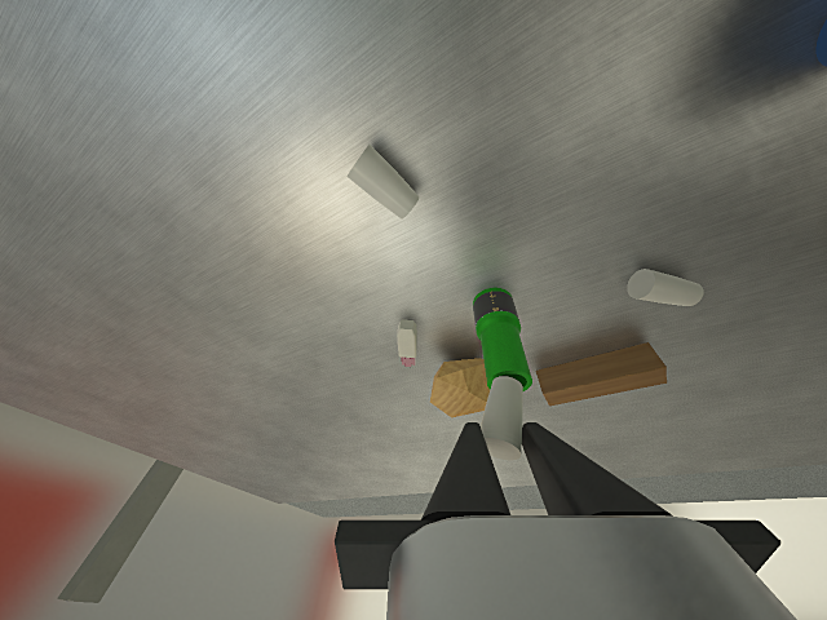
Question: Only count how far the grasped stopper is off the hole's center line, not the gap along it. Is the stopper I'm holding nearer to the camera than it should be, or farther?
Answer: It's nearer than it should be.
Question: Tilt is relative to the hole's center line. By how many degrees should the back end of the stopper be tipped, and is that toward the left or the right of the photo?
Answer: 16°, toward the right.
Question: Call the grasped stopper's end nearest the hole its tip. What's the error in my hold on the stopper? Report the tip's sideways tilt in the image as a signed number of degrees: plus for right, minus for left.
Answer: 16°
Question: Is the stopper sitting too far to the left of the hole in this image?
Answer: Yes
